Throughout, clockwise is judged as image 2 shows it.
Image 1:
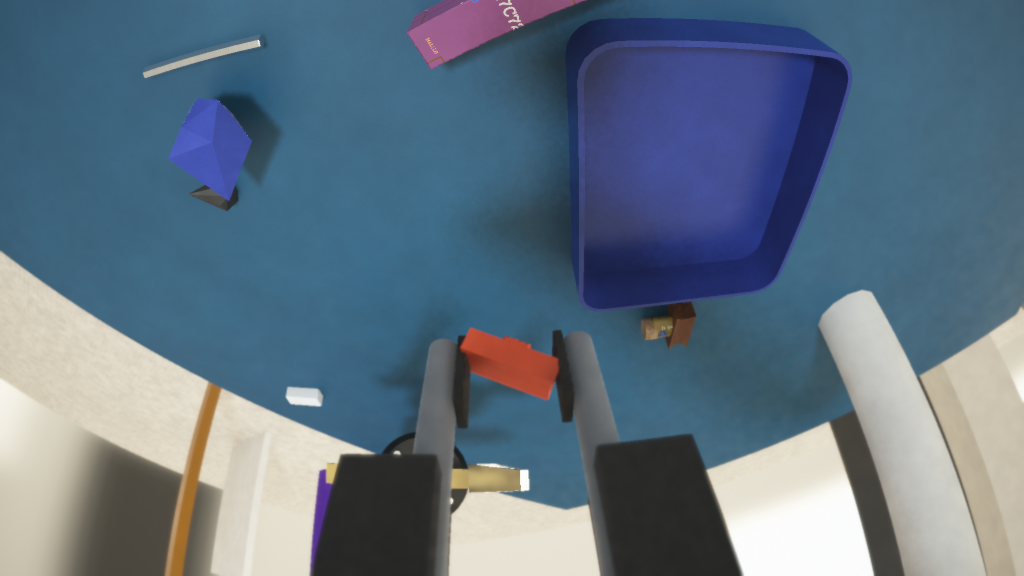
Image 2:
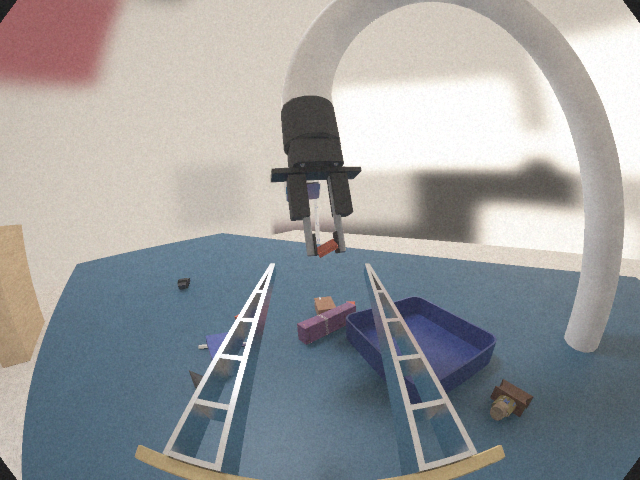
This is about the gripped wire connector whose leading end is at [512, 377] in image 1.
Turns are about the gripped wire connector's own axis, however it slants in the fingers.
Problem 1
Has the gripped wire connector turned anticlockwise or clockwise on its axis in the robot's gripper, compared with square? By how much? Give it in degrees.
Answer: Anticlockwise, 25°
